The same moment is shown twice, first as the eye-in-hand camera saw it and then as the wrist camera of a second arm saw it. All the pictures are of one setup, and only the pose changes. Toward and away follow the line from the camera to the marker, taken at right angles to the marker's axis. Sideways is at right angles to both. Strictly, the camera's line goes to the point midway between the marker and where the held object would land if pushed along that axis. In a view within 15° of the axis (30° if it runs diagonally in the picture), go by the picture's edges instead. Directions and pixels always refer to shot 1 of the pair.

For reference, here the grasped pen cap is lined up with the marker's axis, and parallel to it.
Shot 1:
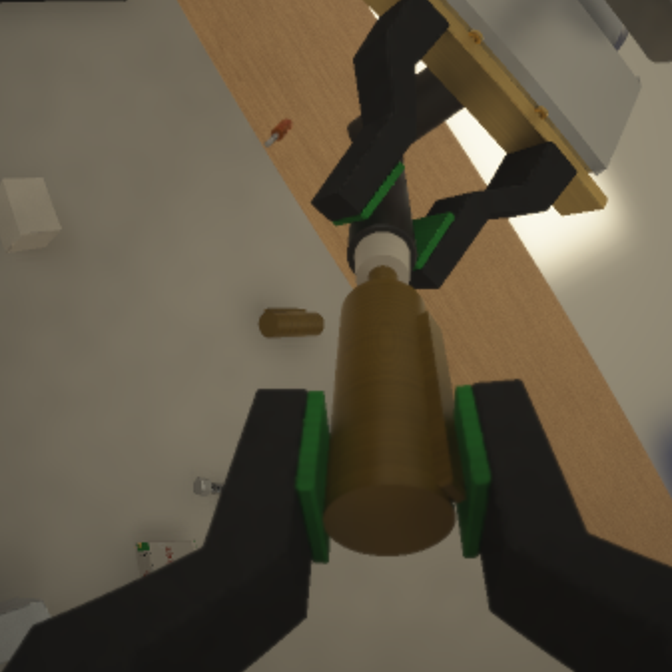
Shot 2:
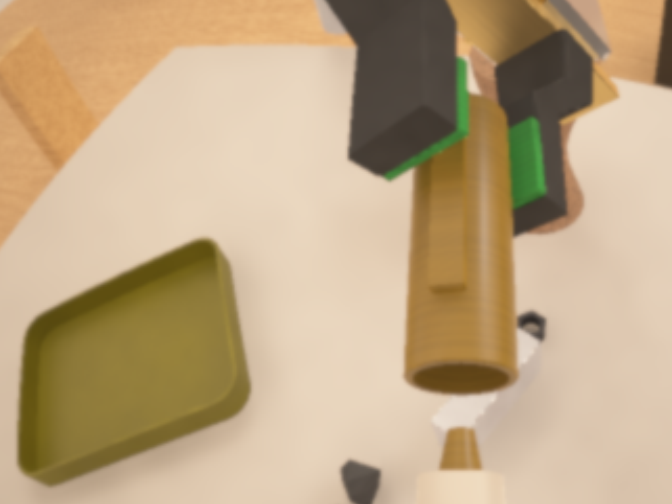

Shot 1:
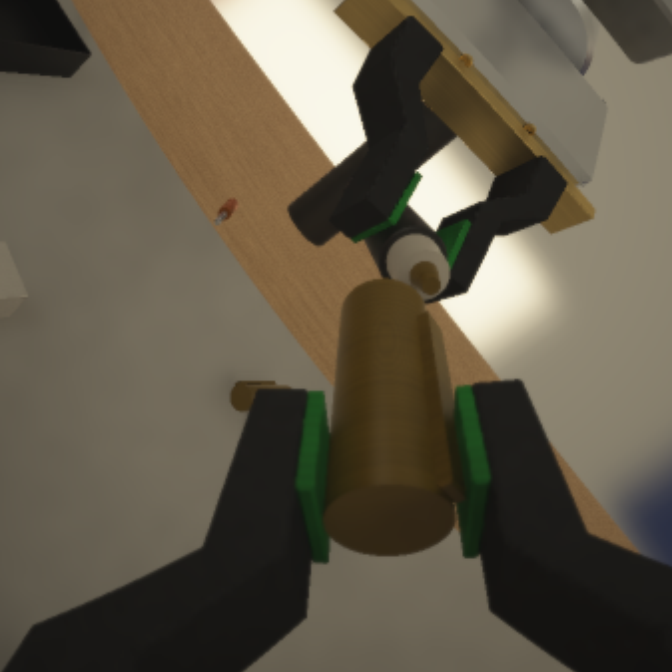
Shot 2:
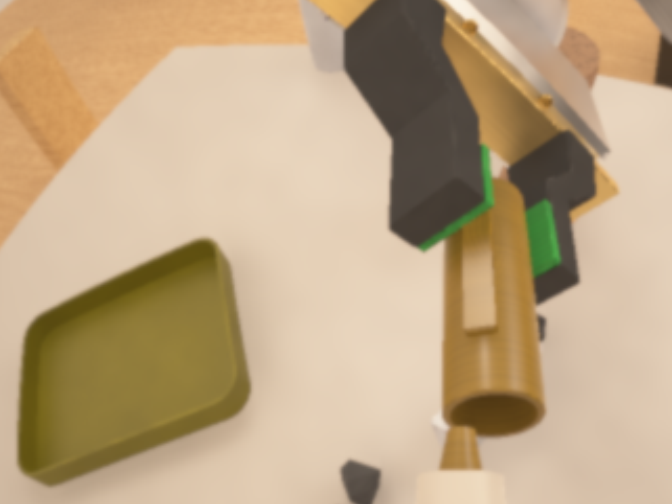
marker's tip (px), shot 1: [431, 286]

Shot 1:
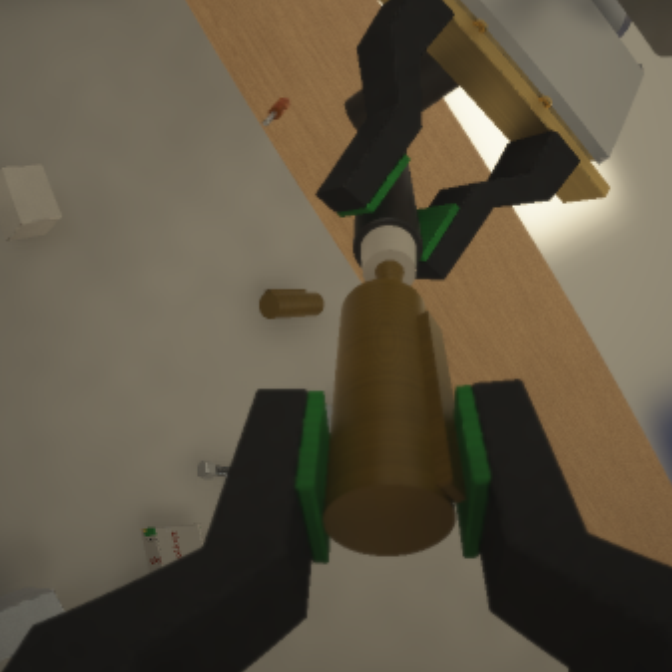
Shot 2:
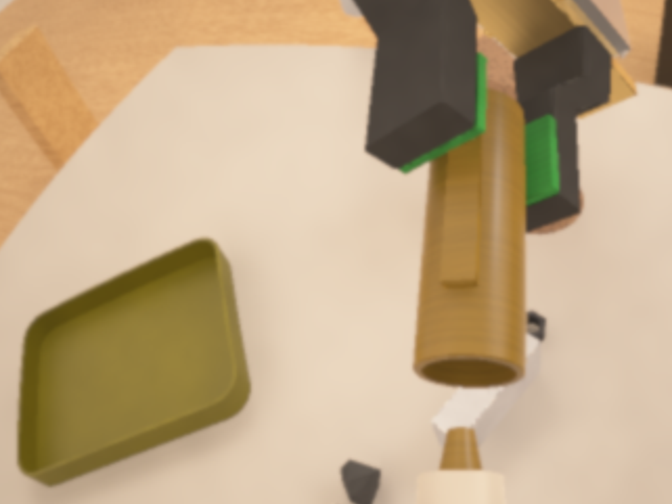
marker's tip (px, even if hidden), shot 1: [390, 289]
